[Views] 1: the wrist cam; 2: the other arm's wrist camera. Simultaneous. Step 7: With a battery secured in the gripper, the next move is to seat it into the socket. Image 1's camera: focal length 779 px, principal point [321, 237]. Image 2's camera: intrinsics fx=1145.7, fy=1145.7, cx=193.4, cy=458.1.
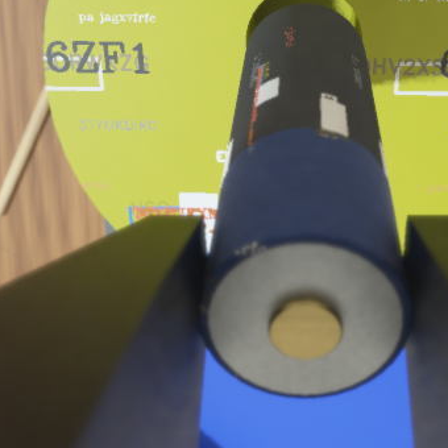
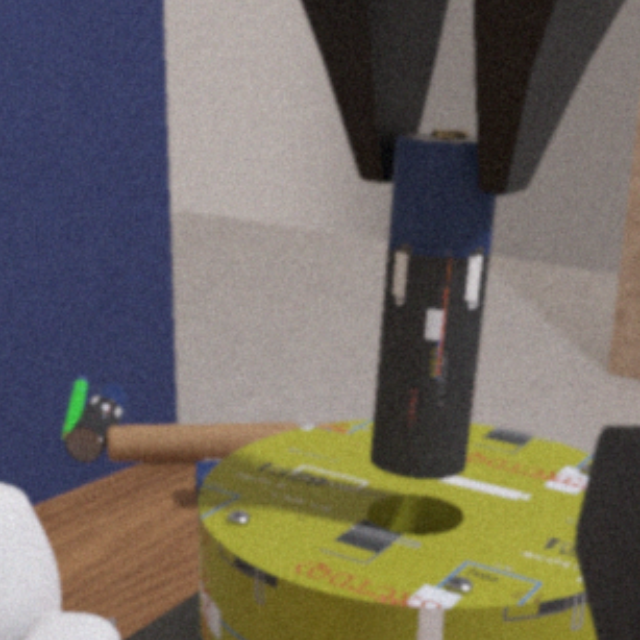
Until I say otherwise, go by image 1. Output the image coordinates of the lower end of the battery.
[305, 63]
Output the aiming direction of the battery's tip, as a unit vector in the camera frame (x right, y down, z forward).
[-0.02, -0.55, 0.84]
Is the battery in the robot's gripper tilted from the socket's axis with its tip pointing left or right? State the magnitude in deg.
Right, 1°
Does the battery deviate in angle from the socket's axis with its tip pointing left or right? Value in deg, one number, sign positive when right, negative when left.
1
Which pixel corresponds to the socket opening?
[304, 43]
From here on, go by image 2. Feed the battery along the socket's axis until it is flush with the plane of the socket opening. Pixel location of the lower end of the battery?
[414, 514]
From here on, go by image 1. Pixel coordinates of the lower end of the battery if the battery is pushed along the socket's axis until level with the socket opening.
[304, 43]
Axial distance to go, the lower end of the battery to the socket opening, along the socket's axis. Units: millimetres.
12 mm
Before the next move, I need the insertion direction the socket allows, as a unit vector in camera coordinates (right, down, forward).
[-0.04, -0.50, 0.87]
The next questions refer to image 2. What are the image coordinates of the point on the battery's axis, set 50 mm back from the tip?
[439, 237]
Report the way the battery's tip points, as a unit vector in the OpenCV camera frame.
[-0.03, 0.94, 0.35]
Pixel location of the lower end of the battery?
[417, 463]
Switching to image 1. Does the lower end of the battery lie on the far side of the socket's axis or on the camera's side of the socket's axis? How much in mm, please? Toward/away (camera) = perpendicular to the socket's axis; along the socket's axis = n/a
0 mm
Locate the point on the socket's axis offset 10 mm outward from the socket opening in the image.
[305, 60]
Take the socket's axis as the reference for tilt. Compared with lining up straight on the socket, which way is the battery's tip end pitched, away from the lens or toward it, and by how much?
Toward the lens, 3°
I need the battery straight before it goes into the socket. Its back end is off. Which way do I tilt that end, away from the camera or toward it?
Toward the camera.
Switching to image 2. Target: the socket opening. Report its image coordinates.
[415, 514]
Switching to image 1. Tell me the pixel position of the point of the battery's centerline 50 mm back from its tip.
[305, 216]
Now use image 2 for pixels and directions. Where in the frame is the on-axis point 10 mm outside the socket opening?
[417, 473]
